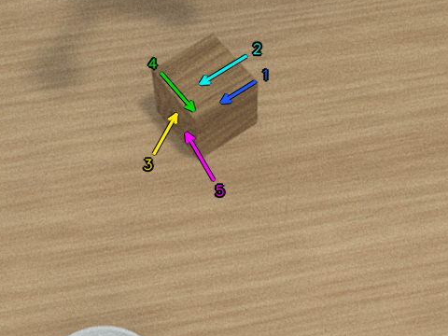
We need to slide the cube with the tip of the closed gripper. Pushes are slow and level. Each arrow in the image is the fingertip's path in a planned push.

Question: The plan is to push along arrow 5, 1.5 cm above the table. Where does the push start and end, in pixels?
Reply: From (213, 179) to (186, 133)

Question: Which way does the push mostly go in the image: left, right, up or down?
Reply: up

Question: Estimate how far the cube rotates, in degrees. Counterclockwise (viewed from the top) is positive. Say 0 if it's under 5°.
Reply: -32
